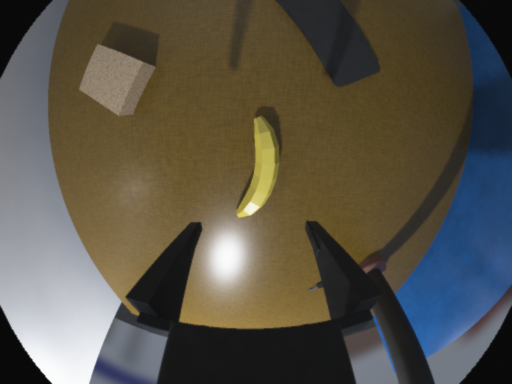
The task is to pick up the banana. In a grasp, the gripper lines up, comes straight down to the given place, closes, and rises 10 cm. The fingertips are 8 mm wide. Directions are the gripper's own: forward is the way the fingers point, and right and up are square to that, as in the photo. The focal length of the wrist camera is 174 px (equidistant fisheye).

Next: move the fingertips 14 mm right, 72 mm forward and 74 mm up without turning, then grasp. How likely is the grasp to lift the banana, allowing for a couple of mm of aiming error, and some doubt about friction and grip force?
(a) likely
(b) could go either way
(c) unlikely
c
